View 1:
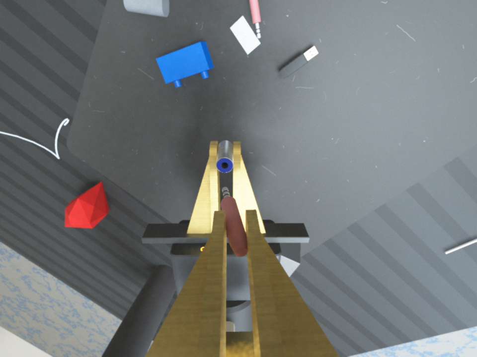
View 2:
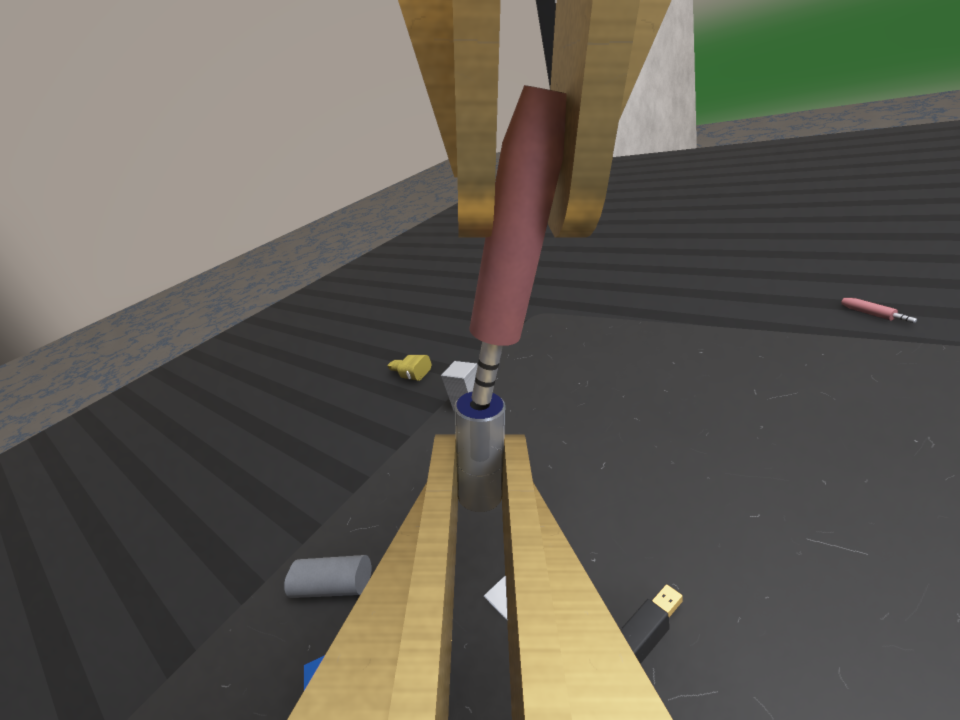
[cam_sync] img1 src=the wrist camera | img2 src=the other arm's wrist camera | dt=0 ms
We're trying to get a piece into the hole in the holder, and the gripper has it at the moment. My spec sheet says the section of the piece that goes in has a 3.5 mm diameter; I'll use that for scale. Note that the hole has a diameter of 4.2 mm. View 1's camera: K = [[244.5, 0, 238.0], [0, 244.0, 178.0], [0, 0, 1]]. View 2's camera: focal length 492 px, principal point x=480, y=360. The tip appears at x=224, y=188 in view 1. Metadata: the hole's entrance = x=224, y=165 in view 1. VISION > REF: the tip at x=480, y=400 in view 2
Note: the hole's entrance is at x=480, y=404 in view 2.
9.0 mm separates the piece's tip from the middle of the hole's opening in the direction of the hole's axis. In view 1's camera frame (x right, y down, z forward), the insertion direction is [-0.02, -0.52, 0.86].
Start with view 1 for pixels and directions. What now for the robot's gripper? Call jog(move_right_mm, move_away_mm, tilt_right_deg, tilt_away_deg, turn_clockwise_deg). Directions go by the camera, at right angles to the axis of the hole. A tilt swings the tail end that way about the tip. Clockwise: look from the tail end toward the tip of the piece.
jog(-0.8, -10.9, -9, 1, 0)
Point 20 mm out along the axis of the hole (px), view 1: x=223, y=183
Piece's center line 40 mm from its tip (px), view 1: x=237, y=236
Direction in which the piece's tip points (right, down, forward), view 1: [-0.19, -0.50, 0.84]
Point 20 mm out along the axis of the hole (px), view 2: x=480, y=317
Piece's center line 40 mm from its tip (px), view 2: x=529, y=166
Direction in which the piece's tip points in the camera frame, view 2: [-0.17, 0.84, 0.51]
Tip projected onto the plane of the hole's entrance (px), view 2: x=480, y=439
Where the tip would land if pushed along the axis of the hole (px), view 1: x=225, y=180
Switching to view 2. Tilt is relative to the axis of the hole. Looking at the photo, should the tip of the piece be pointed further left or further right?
It should be pointed further right.
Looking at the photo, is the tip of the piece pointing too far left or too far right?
It's pointing too far left.
